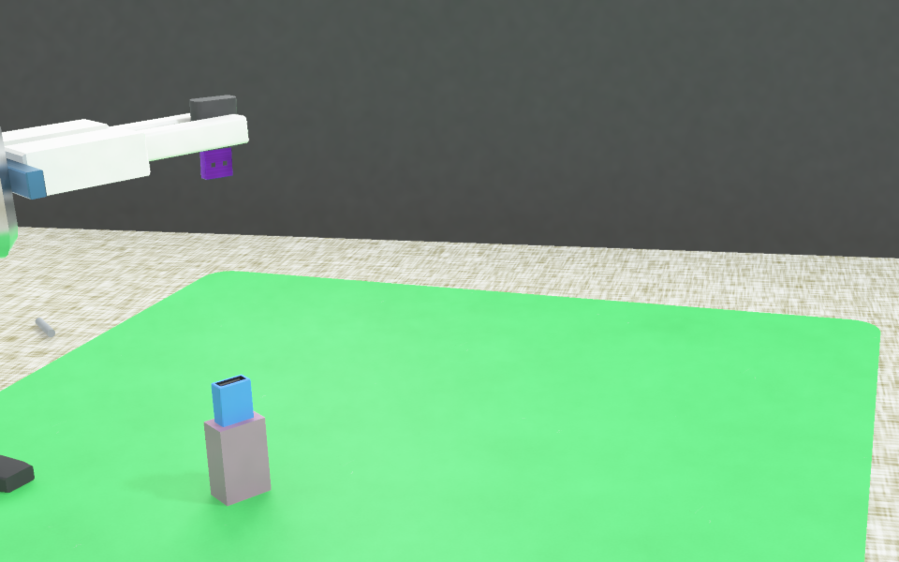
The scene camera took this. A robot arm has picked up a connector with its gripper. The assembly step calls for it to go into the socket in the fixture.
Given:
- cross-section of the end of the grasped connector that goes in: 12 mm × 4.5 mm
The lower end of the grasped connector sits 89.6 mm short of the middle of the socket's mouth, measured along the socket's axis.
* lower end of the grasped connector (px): [217, 177]
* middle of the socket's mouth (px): [230, 381]
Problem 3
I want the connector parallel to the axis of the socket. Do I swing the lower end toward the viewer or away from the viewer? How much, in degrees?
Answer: toward, 1°
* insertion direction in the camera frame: [0.03, 0.95, 0.30]
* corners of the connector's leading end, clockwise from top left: [200, 178], [227, 173], [233, 175], [206, 180]
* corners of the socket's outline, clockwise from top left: [214, 383], [240, 375], [246, 378], [220, 386]
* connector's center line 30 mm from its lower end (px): [213, 102]
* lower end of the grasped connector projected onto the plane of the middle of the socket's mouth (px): [236, 384]
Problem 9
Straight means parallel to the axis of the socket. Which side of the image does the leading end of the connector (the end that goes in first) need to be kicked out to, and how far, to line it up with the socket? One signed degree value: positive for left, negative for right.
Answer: -2°
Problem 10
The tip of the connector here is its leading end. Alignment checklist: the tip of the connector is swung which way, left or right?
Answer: left
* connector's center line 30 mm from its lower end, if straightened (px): [210, 102]
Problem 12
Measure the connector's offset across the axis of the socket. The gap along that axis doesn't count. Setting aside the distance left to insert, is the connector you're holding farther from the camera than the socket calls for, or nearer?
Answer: Nearer
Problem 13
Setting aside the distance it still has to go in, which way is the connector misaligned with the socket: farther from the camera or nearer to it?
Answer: Nearer
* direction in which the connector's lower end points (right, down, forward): [-0.01, 0.95, 0.31]
